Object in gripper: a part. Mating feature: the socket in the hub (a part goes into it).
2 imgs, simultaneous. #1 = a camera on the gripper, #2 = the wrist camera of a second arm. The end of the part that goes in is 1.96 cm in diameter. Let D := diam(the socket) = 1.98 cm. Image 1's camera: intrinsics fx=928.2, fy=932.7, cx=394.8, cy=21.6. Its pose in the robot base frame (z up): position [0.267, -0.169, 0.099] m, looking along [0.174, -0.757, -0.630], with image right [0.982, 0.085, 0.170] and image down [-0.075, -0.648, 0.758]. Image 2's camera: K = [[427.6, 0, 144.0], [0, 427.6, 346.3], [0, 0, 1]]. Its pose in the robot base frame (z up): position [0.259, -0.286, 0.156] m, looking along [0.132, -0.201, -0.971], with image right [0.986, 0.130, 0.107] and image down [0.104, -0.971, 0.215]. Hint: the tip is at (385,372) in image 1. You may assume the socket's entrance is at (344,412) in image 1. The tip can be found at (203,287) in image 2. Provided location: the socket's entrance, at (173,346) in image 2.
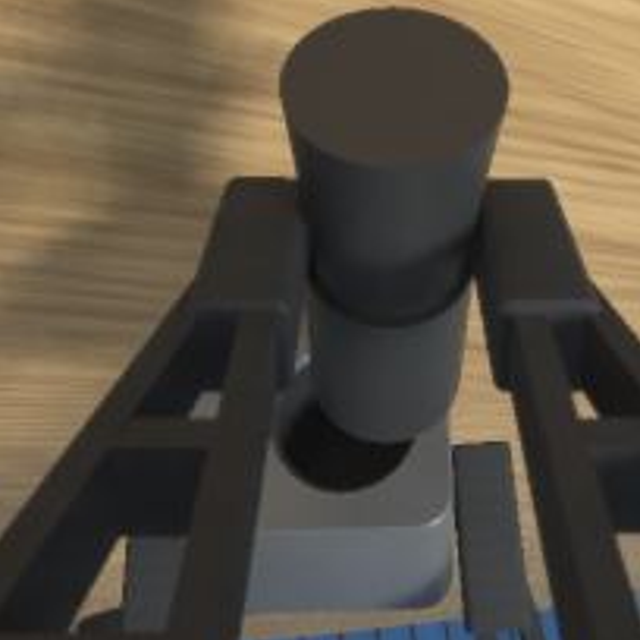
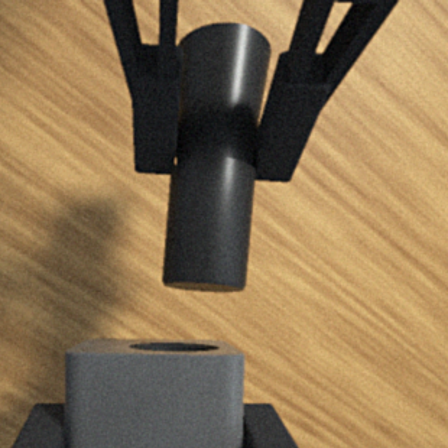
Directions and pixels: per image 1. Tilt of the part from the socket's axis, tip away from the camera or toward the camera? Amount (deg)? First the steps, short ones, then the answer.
If it were straight, the part would be seen about 25° from end-on
It's seen about 29° from end-on
Its rear end leans 29 - 25 = 4° away from the camera, so its tip points toward the camera
So: Toward, 4 degrees
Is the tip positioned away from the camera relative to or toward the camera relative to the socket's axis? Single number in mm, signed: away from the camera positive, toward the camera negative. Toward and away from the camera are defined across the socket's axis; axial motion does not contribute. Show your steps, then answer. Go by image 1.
Image 1: tip at (385,372), socket at (344,412)
Image 2: tip at (203,287), socket at (173,346)
Let g be the gap along the axis, d the offset away from image 1's camera, and s the offset to the right in image 1
s ≈ 6.4 mm
In image 1 it looks 3.6 mm out along the axis: 0.4 g + 0.91 d - 0.05 s = 3.6
In image 2 it looks 13.9 mm out along the axis: 0.99 g + 0.1 d + 0.02 s = 13.9
Solving: g = 14.1 mm, d = -1.9 mm
So: -1.9
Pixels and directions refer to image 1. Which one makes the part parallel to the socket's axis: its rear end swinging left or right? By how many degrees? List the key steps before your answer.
Tip at (385,372)
50 mm back along its center line: (393,103)
If it were straight, that would be at (360,128)
The difference has a component of 38.0 px right
At about 10.45 px/mm, that's 38.0 / 10.45 = 3.6 mm
Its rear end leans asin(3.6 / 50) = 4° that way, so its tip points left
So: Left, 4 degrees
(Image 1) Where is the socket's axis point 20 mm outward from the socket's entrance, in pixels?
(331,345)
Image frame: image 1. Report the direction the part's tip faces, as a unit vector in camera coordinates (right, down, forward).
[-0.02, 0.76, 0.65]
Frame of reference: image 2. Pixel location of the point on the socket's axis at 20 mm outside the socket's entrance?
(175,262)
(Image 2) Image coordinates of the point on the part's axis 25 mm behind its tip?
(212,180)
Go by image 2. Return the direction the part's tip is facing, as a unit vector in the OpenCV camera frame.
[-0.08, 1.00, 0.04]
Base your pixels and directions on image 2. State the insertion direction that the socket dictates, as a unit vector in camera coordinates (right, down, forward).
[-0.01, 0.99, 0.10]
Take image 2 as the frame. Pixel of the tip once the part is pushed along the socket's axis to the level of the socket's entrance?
(201,347)
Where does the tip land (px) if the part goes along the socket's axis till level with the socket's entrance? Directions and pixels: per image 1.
(390,417)
